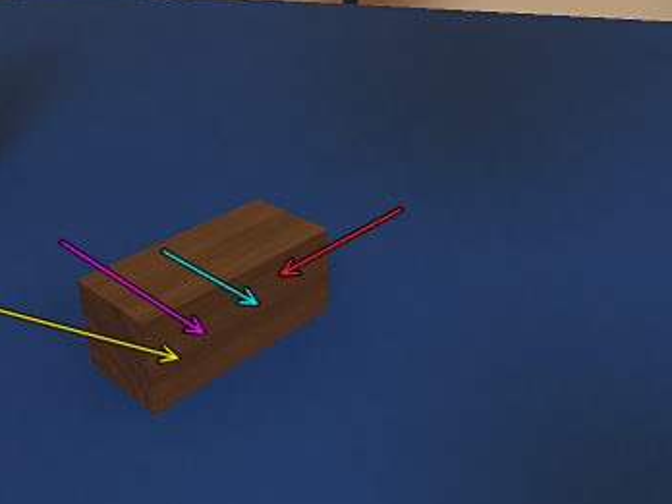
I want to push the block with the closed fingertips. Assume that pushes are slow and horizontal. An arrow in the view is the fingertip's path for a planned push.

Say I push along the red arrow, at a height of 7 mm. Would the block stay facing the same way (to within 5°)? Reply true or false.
true
